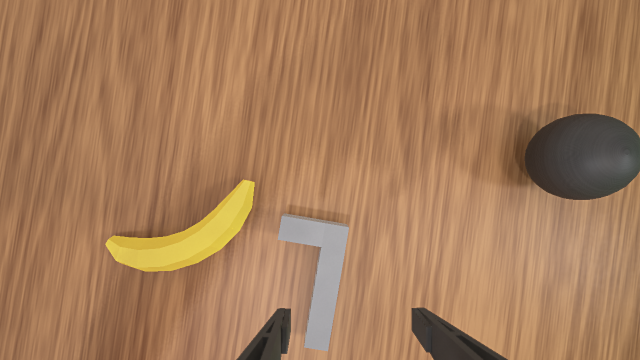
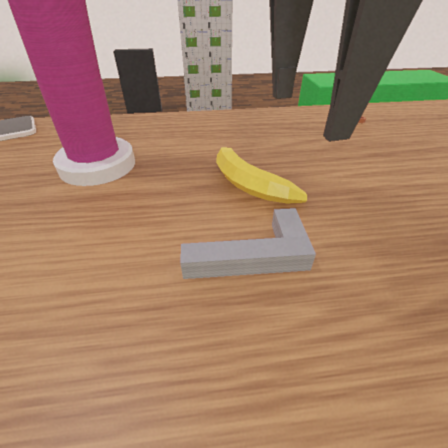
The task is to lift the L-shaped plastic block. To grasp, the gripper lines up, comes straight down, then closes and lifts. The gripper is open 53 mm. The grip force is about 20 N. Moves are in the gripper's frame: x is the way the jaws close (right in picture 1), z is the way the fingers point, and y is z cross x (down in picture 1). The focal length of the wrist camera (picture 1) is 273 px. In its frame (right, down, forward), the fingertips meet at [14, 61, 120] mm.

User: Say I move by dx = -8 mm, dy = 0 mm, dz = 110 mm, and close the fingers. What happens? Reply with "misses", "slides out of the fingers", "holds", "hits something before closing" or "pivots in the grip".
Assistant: holds

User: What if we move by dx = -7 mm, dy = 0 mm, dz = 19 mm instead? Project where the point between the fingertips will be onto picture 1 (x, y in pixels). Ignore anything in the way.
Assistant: [333, 301]
